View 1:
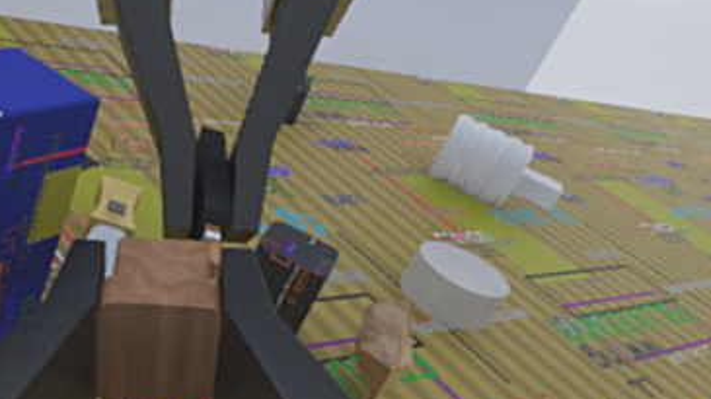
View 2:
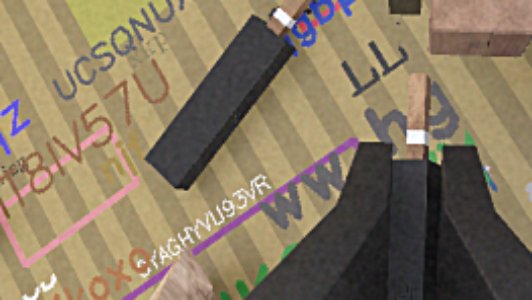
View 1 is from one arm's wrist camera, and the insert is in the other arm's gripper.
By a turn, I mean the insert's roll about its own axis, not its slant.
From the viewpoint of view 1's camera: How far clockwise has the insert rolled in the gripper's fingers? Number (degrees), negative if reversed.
13

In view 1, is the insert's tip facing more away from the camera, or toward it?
Toward
